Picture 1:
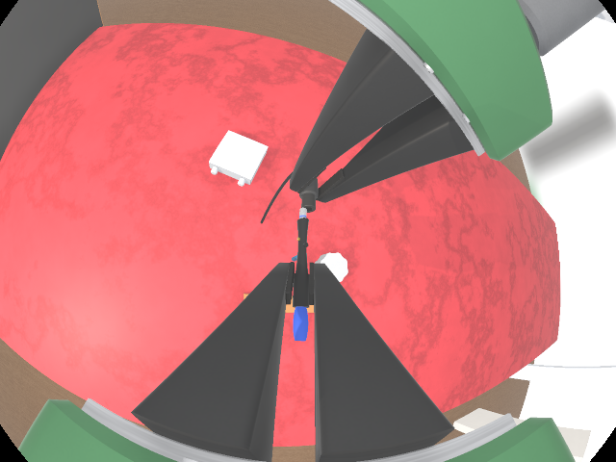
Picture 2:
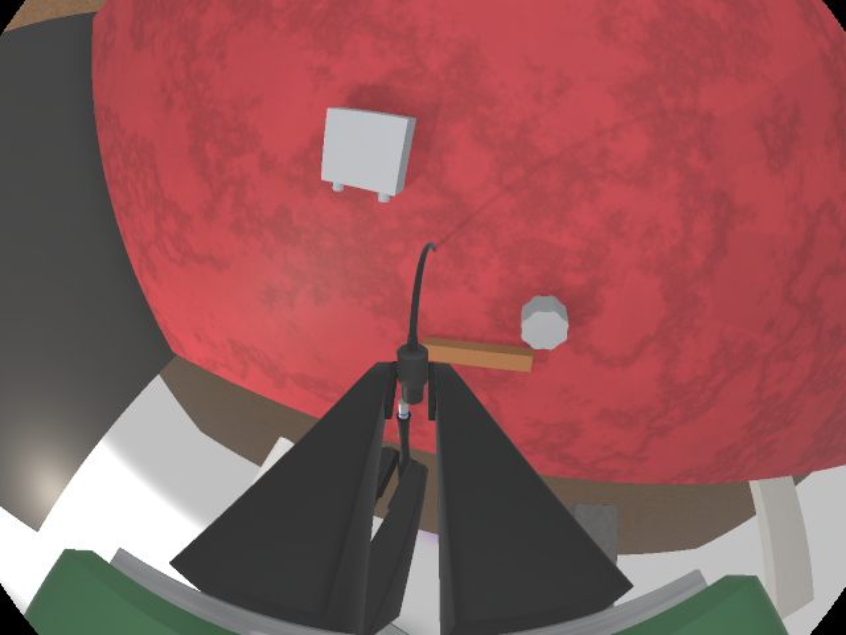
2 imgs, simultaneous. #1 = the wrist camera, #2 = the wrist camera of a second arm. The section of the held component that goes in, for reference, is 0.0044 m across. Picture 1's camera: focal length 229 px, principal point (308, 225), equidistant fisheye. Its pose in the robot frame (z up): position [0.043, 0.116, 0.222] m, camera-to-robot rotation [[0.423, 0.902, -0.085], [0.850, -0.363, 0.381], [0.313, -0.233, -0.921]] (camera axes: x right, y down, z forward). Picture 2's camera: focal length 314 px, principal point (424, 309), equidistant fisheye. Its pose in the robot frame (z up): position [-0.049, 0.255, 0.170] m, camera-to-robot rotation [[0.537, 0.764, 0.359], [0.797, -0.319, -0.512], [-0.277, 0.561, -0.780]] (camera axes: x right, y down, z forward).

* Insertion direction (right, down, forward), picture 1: [0.01, -0.89, 0.46]
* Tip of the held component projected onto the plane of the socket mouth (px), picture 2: (403, 398)
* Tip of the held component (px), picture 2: (403, 401)
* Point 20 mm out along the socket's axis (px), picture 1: (308, 238)
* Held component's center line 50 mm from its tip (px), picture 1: (301, 290)
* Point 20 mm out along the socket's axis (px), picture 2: (413, 431)
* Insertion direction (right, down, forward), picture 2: [0.01, -0.92, -0.39]
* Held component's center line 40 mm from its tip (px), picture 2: (405, 461)
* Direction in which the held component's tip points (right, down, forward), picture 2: [0.01, -0.92, -0.39]
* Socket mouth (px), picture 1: (308, 209)
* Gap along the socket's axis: 1.7 mm
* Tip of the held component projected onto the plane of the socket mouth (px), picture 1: (303, 207)

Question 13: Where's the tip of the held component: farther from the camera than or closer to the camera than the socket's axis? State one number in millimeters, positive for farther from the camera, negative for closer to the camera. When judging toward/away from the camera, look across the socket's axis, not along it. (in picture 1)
-2.5

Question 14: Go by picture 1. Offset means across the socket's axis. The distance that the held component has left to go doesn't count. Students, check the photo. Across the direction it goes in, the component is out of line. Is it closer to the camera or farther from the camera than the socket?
Closer
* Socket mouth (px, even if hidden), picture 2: (412, 398)
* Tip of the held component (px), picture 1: (303, 209)
